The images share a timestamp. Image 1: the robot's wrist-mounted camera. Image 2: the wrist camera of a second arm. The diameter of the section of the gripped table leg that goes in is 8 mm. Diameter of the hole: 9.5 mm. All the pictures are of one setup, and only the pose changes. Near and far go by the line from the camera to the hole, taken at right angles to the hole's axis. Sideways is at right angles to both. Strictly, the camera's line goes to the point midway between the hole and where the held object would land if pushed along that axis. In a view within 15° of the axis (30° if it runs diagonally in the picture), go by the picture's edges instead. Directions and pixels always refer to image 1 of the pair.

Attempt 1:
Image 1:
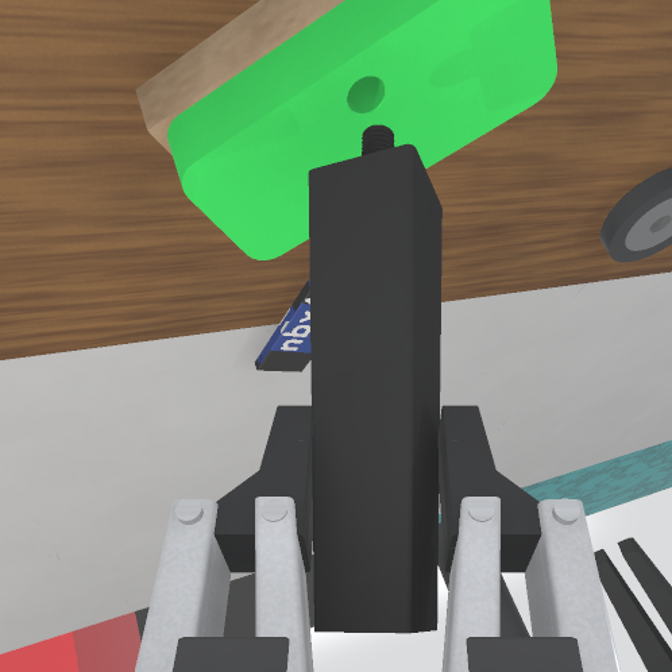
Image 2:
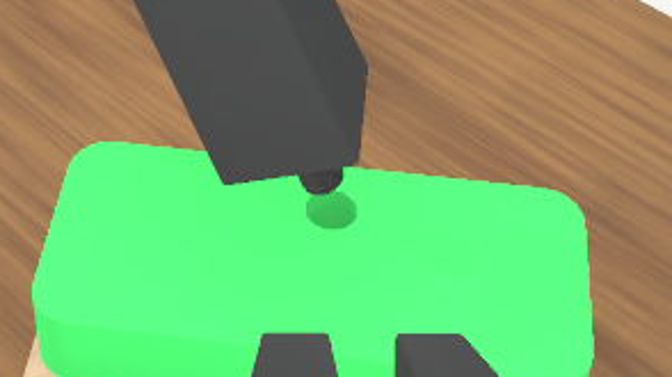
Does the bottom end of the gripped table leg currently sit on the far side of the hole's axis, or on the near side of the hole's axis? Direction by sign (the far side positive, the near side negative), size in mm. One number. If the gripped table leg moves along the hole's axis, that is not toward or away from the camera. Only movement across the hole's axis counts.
2.3
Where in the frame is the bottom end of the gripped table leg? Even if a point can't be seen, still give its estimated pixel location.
(378, 135)
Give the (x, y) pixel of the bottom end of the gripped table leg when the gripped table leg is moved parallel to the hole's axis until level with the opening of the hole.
(364, 106)
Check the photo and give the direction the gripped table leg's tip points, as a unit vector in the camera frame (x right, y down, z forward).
[0.00, -0.97, 0.23]
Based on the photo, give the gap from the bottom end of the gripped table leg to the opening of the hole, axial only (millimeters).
10.2

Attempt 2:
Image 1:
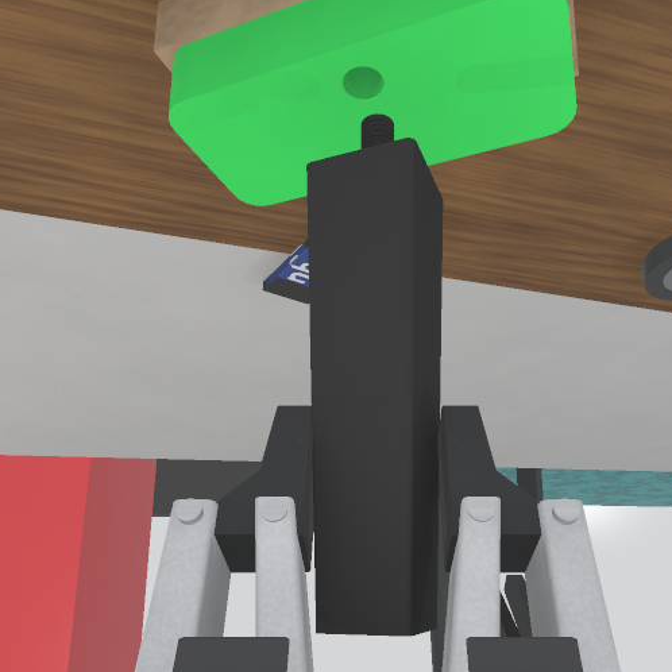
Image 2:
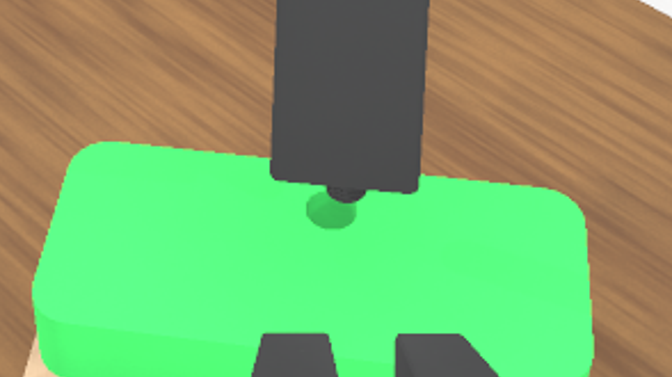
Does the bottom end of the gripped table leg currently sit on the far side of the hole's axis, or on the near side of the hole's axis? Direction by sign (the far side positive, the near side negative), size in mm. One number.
1.7
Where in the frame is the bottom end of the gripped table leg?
(377, 124)
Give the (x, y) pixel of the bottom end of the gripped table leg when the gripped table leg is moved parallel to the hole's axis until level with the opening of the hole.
(377, 90)
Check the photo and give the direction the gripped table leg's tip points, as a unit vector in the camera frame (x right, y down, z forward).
[0.00, -0.98, 0.18]
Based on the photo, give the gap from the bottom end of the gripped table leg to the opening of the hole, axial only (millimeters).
9.6

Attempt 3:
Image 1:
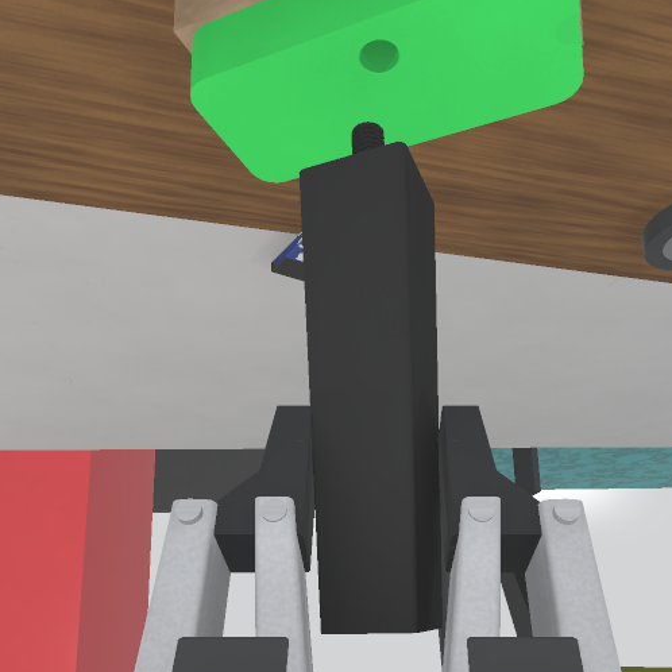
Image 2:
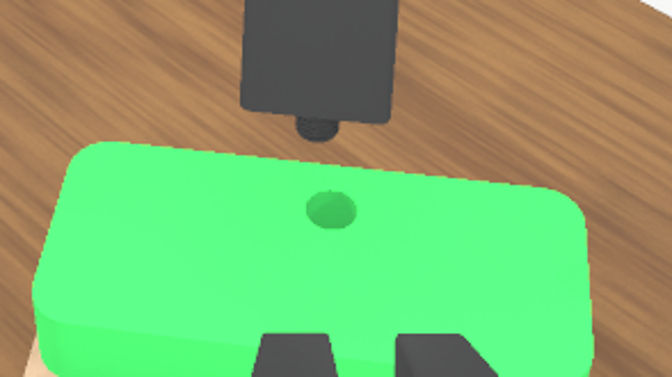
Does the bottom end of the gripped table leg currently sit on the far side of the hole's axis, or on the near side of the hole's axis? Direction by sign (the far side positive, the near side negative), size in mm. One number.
0.6
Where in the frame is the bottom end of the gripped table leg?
(367, 133)
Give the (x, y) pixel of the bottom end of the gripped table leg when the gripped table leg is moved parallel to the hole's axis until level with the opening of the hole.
(365, 60)
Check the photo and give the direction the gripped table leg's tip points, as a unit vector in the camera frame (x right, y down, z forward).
[-0.03, -0.98, 0.22]
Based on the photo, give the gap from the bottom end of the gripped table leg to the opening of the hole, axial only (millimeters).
20.6

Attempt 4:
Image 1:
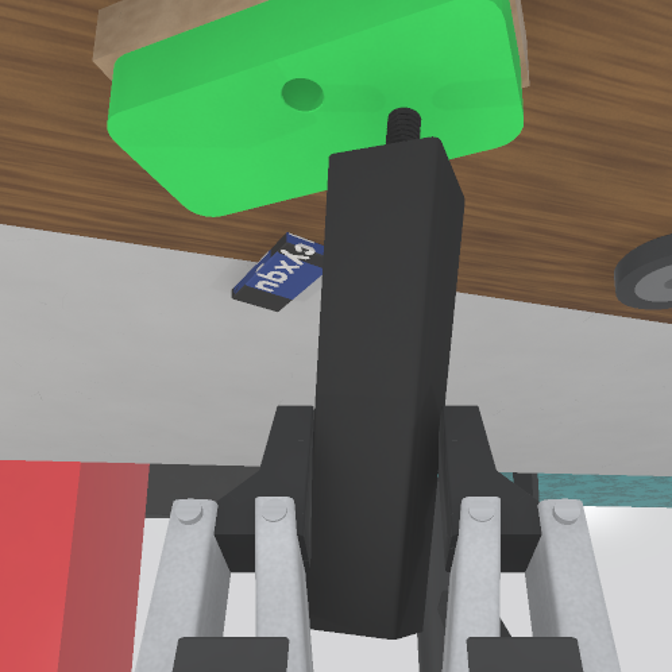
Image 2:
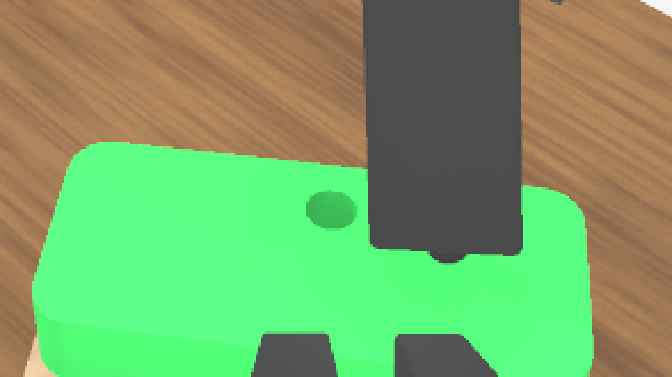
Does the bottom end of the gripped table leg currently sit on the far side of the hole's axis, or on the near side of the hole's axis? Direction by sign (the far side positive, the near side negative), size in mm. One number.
0.5
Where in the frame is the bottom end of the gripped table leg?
(404, 118)
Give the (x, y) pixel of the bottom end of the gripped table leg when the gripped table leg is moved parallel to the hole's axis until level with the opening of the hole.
(404, 101)
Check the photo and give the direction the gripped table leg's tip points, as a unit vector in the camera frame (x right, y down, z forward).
[0.08, -0.99, 0.15]
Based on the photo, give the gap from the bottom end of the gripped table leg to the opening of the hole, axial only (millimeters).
4.6

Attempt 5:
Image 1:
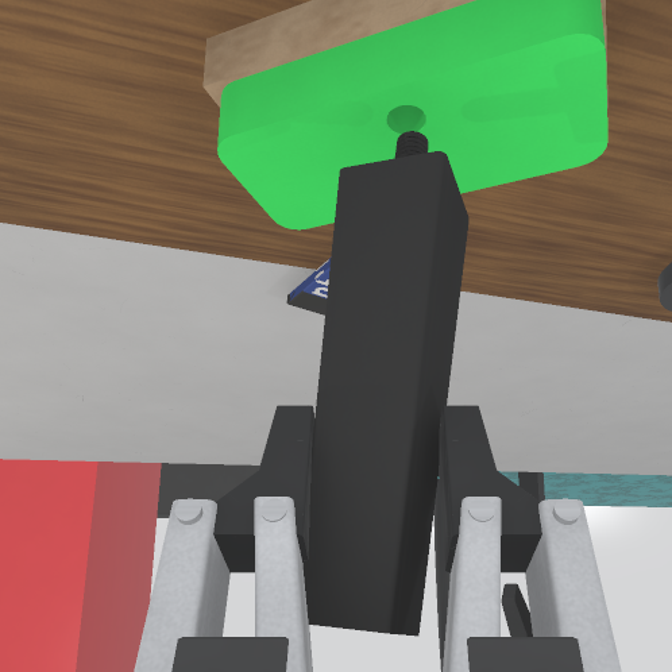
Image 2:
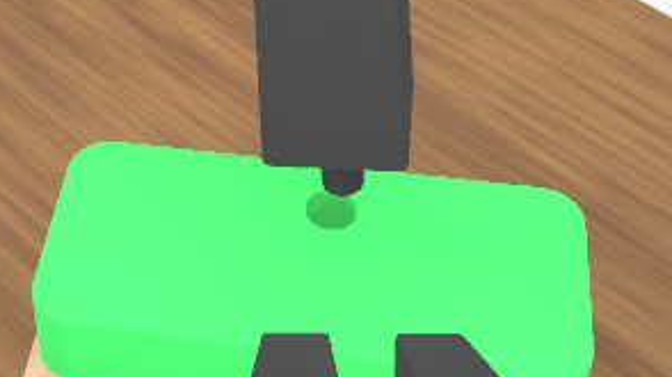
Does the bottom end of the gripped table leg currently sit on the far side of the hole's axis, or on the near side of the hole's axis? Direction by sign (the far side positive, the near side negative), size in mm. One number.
-1.0
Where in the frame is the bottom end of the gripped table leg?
(412, 142)
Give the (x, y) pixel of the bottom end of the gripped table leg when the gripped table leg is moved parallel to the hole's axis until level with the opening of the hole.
(412, 117)
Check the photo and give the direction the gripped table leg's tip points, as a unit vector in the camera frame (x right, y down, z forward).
[0.11, -0.96, 0.25]
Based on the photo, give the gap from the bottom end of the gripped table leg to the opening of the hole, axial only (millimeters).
7.1
